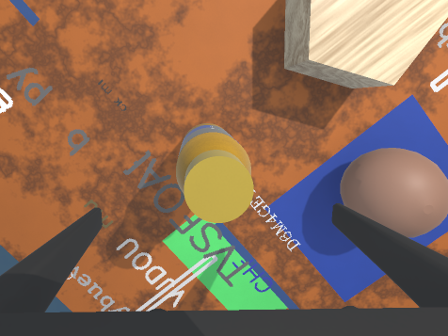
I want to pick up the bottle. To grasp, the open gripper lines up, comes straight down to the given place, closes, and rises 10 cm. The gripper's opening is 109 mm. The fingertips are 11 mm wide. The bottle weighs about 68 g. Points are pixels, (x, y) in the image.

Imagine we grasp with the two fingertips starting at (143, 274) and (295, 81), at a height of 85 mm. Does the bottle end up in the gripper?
Yes
